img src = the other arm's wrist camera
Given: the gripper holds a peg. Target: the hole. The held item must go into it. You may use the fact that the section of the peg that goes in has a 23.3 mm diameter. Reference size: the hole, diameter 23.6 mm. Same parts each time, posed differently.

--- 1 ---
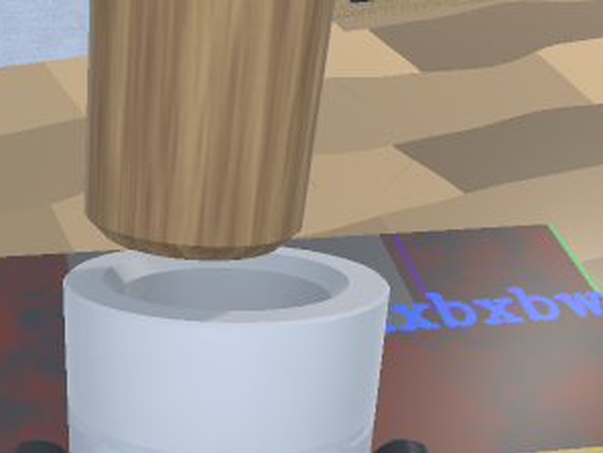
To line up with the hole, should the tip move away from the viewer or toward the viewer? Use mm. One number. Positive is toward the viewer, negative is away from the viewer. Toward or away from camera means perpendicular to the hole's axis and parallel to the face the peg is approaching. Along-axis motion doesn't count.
-0.6
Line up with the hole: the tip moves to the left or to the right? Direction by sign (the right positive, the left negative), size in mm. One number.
3.8

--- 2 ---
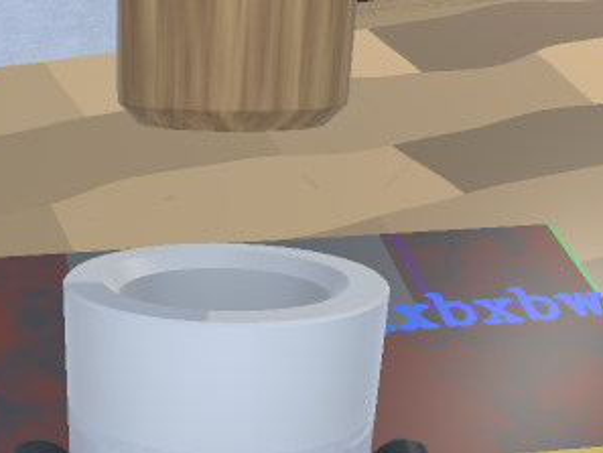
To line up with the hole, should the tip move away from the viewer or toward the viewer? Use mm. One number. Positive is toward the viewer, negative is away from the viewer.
0.0
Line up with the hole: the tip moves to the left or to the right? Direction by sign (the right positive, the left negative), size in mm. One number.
0.0

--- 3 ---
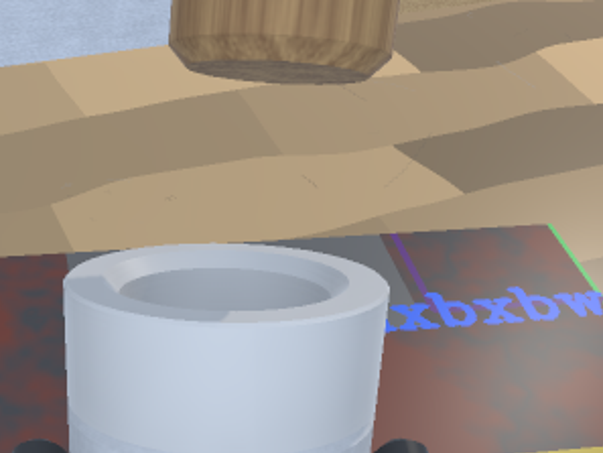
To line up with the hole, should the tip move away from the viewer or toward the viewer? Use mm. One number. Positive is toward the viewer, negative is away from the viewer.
5.6
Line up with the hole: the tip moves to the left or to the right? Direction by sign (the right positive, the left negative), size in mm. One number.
-4.5
